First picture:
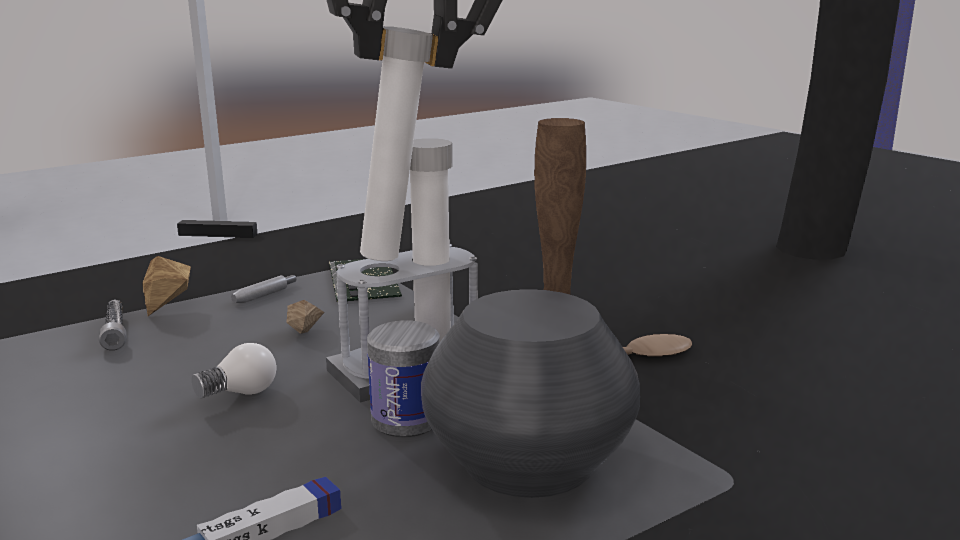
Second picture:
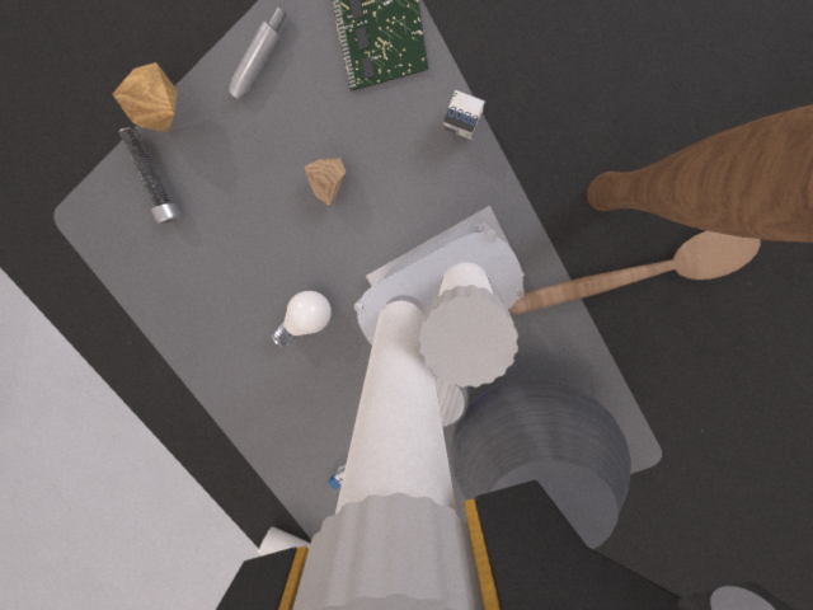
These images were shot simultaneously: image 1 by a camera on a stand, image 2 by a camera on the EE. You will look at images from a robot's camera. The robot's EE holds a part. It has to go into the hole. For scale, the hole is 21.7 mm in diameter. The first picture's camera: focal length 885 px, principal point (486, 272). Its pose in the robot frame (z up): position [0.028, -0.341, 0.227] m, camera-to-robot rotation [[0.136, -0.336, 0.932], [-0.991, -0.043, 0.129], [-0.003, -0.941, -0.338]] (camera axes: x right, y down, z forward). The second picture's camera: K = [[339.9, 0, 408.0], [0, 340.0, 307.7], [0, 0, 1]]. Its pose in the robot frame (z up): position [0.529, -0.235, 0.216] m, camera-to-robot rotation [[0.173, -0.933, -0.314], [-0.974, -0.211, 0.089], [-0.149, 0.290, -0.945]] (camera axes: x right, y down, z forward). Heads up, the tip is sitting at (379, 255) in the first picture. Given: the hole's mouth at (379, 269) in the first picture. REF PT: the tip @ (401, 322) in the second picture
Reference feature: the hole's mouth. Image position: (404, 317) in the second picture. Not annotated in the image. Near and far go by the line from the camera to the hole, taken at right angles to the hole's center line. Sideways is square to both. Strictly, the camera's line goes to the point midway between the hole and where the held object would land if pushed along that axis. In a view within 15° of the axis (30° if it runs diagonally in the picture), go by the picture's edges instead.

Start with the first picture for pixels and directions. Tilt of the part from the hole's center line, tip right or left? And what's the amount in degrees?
Left, 9 degrees
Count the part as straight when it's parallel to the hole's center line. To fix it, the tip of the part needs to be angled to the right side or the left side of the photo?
It needs to be angled to the right side.
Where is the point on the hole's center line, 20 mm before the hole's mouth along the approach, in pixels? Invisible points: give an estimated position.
(378, 234)
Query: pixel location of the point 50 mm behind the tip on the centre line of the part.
(390, 166)
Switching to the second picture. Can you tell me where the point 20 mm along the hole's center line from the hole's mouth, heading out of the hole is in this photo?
(396, 332)
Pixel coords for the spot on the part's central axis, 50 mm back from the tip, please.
(399, 376)
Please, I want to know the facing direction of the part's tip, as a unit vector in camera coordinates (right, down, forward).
[-0.01, -0.30, 0.95]
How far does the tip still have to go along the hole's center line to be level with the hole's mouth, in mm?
8 mm
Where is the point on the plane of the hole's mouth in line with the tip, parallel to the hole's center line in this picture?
(404, 316)
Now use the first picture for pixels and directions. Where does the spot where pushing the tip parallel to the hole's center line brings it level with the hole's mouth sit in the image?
(379, 269)
